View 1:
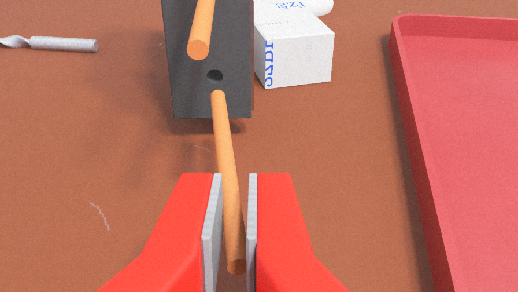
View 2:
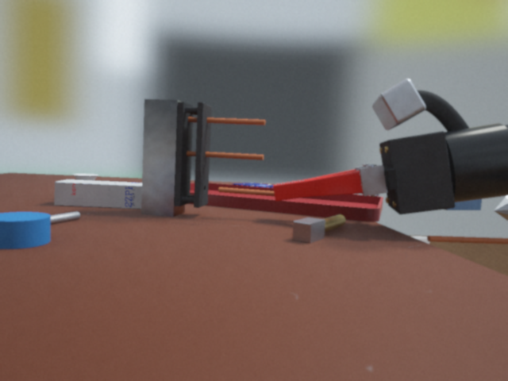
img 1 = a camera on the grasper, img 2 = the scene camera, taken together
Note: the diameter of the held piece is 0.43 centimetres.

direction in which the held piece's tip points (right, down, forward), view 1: [-0.13, -0.56, 0.82]
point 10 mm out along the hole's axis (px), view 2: [216, 189]
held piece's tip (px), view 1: [217, 96]
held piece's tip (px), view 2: [219, 189]
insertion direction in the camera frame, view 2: [-0.98, -0.06, 0.16]
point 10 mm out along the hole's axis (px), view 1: [213, 91]
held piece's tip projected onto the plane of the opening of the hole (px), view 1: [219, 78]
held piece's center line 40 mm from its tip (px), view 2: [265, 193]
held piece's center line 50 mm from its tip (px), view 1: [231, 211]
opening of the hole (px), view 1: [214, 76]
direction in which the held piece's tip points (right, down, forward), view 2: [-0.99, -0.07, 0.07]
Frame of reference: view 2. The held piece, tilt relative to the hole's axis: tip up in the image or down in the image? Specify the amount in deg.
up, 1 degree
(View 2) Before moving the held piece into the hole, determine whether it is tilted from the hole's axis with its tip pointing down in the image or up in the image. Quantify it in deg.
up, 1 degree
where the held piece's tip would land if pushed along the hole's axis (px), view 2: [205, 188]
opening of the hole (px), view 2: [204, 188]
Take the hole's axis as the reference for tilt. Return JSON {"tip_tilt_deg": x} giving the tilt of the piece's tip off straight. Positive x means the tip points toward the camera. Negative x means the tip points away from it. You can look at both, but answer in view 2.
{"tip_tilt_deg": 5}
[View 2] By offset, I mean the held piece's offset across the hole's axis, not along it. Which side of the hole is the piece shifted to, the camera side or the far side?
The far side, 1.3 mm.
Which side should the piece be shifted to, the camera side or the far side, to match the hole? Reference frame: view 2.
The camera side, 1.3 mm.
